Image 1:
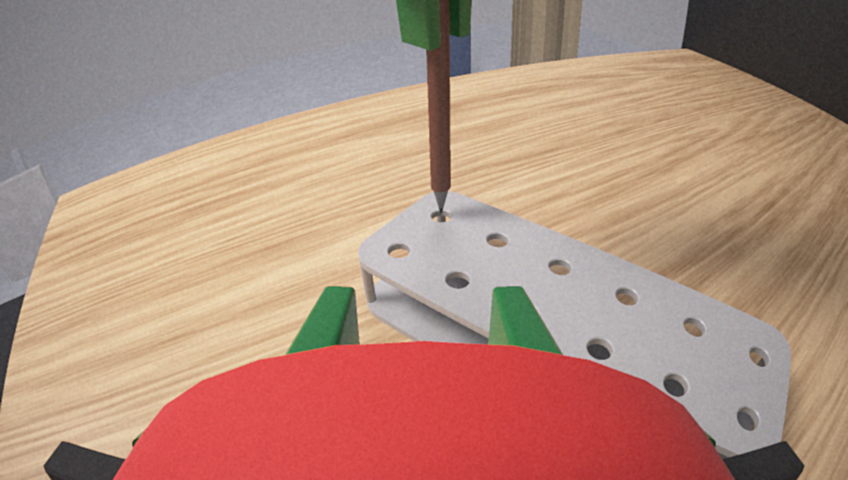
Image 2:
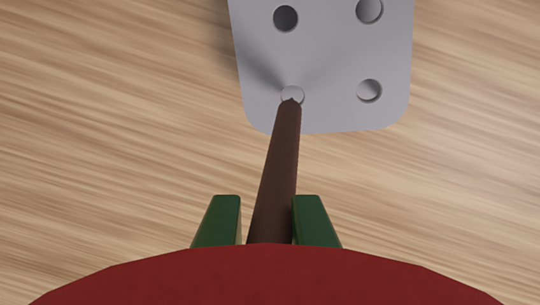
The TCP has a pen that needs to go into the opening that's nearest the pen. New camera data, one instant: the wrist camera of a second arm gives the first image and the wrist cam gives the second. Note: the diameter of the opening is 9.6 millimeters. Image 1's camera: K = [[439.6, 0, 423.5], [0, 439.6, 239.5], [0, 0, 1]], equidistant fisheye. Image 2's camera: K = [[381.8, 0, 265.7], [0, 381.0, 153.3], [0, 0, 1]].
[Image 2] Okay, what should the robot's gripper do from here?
It's lined up and straight, so push it straight in.
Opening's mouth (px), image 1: (441, 215)
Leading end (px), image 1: (441, 213)
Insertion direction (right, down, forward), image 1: [0.04, 0.78, 0.63]
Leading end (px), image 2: (291, 98)
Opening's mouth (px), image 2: (291, 96)
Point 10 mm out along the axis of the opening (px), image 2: (290, 105)
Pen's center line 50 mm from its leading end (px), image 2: (283, 153)
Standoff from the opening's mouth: 1.4 mm
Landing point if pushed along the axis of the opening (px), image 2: (291, 97)
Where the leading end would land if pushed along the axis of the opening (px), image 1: (441, 215)
